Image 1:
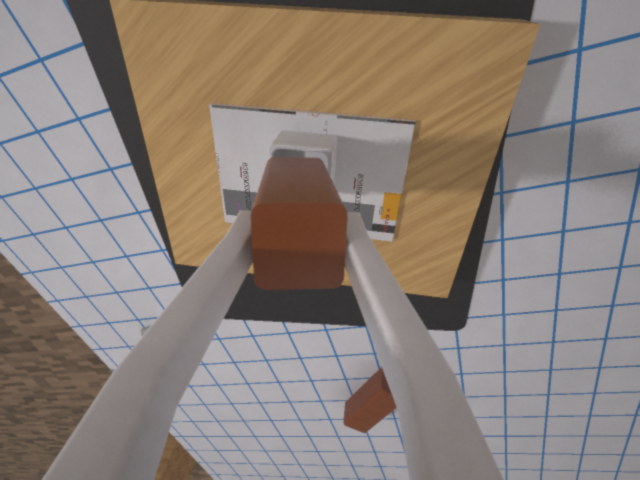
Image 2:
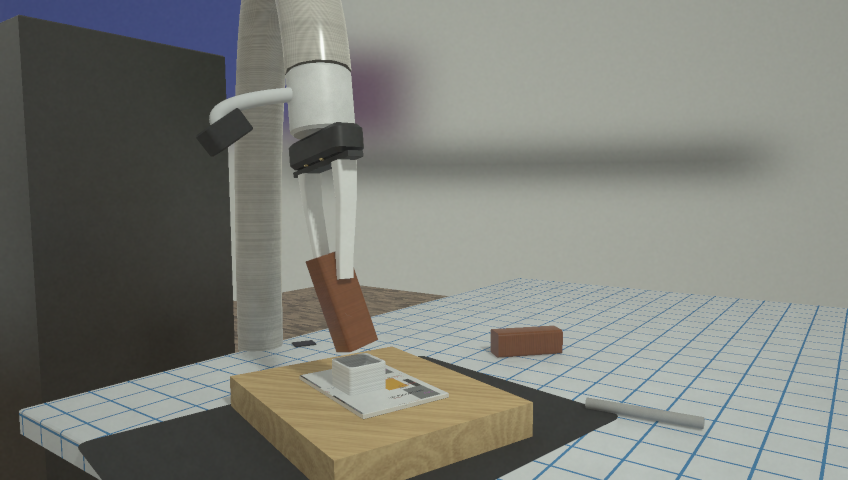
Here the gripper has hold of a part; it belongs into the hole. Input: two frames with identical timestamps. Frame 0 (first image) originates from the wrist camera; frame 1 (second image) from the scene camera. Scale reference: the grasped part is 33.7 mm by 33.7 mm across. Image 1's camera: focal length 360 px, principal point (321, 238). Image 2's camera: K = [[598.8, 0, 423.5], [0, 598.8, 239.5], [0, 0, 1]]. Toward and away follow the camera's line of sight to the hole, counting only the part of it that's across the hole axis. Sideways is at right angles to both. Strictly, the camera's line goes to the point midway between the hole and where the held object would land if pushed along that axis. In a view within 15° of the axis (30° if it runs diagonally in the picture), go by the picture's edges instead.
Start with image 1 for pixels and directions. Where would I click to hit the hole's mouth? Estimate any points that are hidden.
(300, 177)

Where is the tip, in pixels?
(295, 185)

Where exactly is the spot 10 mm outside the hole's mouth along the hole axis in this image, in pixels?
(297, 184)

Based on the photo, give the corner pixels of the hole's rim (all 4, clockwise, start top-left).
(272, 148), (328, 153), (325, 203), (274, 197)

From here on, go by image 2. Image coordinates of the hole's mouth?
(358, 360)

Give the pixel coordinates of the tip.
(357, 345)

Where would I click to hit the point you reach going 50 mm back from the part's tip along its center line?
(340, 297)

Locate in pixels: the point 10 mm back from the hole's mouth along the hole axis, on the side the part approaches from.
(358, 350)

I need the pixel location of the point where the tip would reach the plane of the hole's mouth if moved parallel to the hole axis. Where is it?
(357, 360)

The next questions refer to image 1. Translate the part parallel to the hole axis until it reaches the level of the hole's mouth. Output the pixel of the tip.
(300, 175)

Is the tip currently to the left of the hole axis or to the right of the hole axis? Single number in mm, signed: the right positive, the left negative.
0

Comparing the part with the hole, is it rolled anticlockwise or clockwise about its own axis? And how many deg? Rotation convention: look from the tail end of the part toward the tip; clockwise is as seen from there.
anticlockwise, 1°

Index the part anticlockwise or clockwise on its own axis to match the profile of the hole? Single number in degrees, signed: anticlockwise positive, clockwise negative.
-1

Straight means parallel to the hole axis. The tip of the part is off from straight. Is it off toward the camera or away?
away

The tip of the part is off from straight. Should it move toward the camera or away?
toward

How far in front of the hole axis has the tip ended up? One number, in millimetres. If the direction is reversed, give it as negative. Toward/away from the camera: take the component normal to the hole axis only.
1

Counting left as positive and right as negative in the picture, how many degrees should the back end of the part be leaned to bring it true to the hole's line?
6°

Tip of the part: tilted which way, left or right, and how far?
6° to the left

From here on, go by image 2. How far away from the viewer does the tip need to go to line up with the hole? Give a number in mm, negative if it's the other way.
1

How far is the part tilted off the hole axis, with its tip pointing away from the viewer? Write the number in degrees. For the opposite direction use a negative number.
-4
